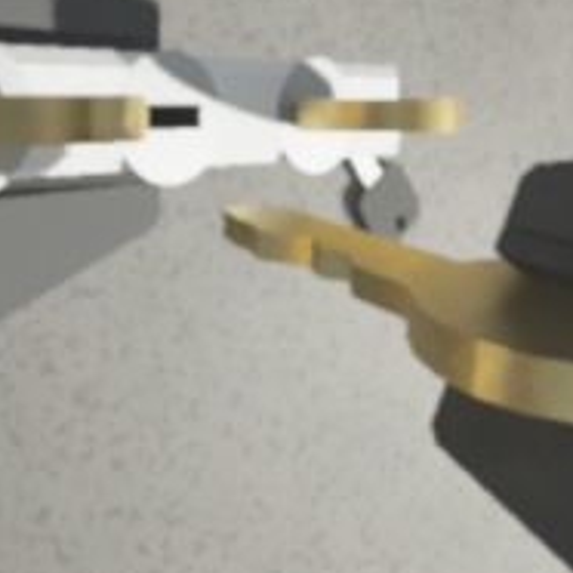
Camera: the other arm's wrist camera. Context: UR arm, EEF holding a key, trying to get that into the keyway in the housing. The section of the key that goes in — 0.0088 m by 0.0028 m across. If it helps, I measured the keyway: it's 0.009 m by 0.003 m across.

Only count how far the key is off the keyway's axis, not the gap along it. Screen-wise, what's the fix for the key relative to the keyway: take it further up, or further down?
Take it further up on the screen.
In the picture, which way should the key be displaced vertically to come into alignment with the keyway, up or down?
Up
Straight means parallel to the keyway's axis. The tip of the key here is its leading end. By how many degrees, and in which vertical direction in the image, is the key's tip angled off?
9° up
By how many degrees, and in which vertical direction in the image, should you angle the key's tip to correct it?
9° down
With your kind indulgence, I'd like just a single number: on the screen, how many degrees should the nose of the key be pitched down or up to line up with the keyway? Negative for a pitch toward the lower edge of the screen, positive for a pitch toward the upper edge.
-9°
